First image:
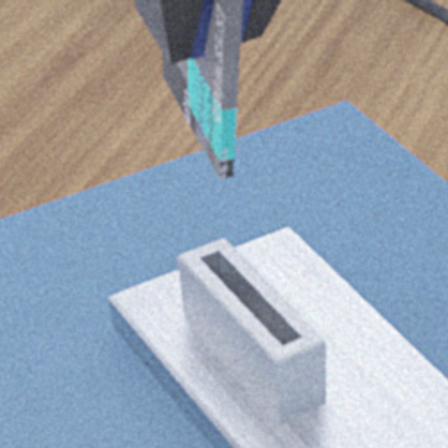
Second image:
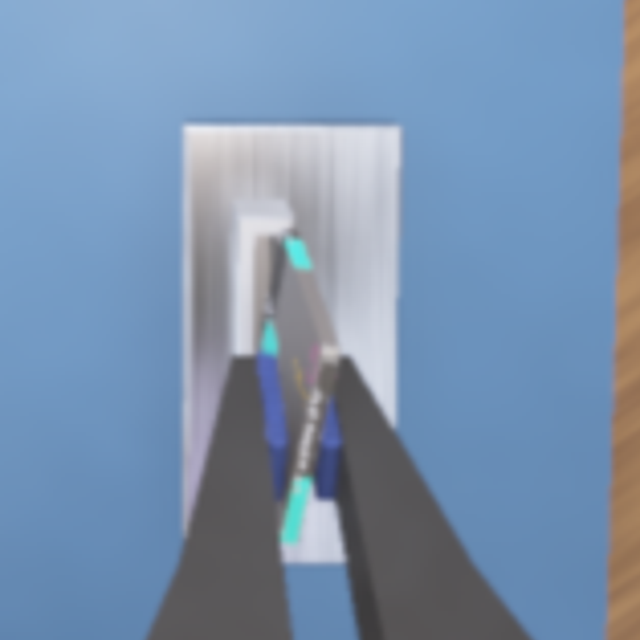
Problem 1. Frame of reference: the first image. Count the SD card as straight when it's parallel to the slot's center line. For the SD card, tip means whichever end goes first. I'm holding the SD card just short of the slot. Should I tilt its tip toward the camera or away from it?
Toward the camera.

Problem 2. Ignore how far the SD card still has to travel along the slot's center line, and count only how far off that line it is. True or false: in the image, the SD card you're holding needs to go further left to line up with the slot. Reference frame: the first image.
False

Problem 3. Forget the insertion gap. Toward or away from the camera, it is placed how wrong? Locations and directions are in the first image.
Too far away from the camera

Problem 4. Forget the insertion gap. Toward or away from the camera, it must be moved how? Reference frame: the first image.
Toward the camera

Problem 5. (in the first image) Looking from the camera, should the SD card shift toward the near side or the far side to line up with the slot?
Near side

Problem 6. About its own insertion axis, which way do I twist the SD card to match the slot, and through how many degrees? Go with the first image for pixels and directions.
Counterclockwise, through 9.4 degrees.

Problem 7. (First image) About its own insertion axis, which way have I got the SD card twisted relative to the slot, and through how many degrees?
Clockwise, through 9.4 degrees.

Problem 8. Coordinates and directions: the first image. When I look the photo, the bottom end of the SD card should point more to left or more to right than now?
right

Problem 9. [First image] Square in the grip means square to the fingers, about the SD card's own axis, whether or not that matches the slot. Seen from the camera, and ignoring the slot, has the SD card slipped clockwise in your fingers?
Yes
